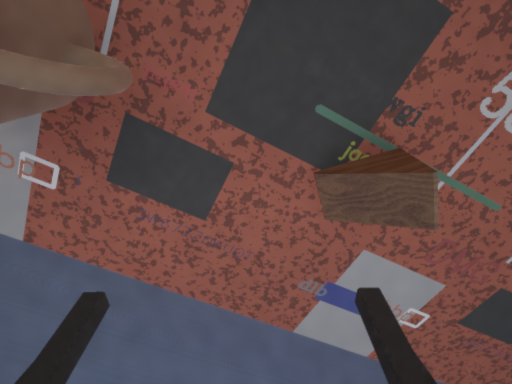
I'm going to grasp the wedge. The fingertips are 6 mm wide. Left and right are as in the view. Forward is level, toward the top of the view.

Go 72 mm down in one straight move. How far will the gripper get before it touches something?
All the way
